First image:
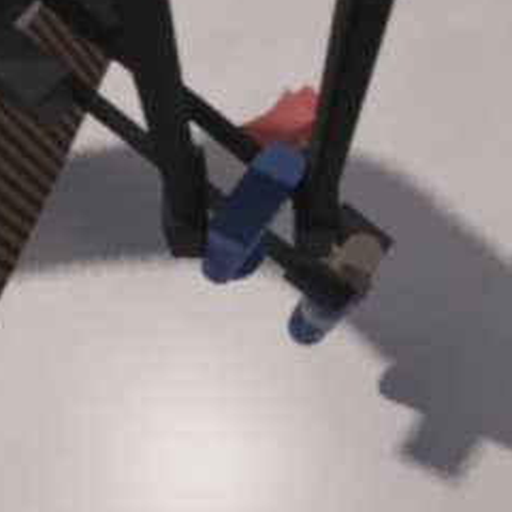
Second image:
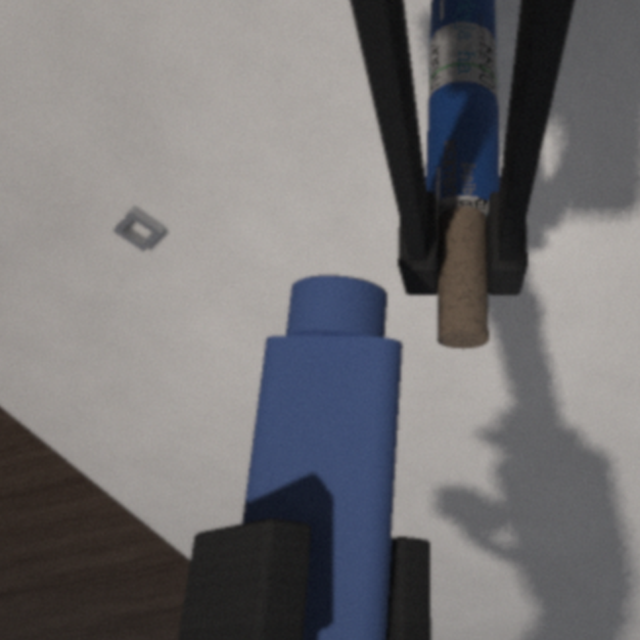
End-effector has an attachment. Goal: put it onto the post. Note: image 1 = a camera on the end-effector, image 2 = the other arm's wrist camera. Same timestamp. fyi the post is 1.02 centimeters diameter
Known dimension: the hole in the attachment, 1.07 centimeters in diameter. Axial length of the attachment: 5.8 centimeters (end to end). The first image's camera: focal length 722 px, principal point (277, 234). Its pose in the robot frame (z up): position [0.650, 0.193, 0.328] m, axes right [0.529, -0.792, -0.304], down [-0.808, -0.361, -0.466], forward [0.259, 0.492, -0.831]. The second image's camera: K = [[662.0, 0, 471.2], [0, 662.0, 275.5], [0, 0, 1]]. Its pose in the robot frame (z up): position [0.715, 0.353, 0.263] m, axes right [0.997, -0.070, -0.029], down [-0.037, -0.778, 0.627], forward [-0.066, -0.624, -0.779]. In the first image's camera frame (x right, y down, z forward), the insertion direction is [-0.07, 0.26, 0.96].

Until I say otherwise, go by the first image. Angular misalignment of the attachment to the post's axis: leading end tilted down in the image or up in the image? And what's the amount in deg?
up, 4.6°
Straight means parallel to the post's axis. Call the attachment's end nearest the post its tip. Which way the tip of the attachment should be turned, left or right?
It should be turned to the right.
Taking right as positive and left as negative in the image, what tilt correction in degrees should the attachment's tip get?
3.6°
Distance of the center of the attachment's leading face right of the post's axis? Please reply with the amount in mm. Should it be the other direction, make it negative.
-32
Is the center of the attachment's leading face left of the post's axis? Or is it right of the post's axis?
left
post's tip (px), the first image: (362, 253)
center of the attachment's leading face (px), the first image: (233, 250)
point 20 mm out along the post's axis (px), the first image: (379, 232)
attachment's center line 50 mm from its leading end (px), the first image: (253, 205)
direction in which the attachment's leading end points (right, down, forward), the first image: [-0.13, 0.18, 0.97]
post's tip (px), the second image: (462, 340)
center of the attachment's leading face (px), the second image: (340, 290)
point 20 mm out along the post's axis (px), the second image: (462, 443)
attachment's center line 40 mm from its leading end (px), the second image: (314, 563)
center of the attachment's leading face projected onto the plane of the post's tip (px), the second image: (340, 285)
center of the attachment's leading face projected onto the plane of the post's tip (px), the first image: (232, 251)
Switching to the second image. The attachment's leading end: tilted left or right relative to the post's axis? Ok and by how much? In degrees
right, 1.0°
